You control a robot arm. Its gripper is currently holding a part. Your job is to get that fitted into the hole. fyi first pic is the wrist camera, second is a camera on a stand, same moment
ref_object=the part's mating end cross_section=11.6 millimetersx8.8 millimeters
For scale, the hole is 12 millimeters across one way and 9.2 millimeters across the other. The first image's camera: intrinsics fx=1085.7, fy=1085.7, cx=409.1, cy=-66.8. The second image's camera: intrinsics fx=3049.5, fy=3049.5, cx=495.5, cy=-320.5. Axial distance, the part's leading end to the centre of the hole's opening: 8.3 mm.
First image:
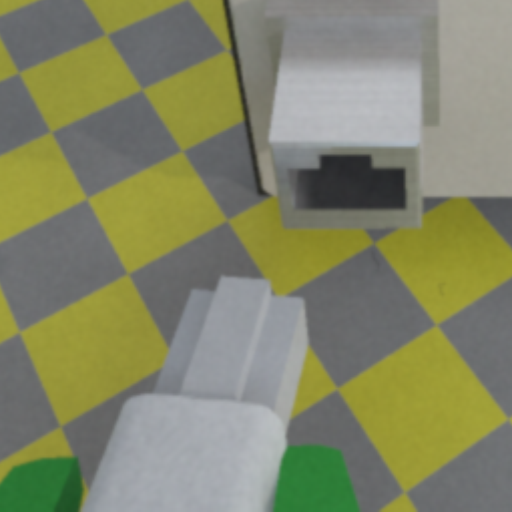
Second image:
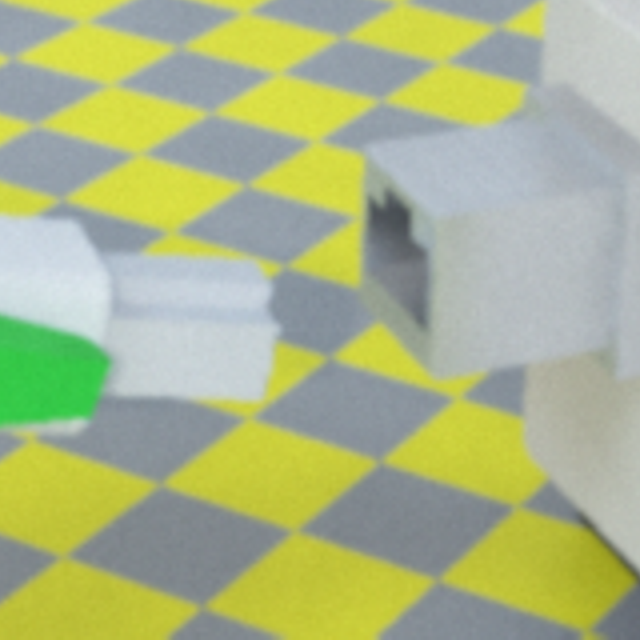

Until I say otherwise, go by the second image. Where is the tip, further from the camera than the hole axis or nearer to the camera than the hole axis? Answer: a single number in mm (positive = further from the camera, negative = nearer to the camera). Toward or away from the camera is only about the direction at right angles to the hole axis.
13.6
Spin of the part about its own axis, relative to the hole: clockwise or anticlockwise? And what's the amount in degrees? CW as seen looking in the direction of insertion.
anticlockwise, 1 deg
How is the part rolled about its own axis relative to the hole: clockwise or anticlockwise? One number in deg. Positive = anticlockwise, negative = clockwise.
1
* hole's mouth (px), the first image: (348, 189)
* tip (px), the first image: (251, 314)
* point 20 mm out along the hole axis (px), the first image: (335, 374)
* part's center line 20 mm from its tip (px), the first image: (194, 496)
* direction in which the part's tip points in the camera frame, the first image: [0.12, -0.50, 0.86]
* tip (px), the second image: (252, 333)
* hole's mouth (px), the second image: (396, 261)
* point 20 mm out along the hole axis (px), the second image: (166, 301)
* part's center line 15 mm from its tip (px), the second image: (81, 326)
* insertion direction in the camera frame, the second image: [0.90, -0.08, 0.44]
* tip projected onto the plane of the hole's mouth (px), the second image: (343, 316)
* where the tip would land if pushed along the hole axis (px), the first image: (260, 244)
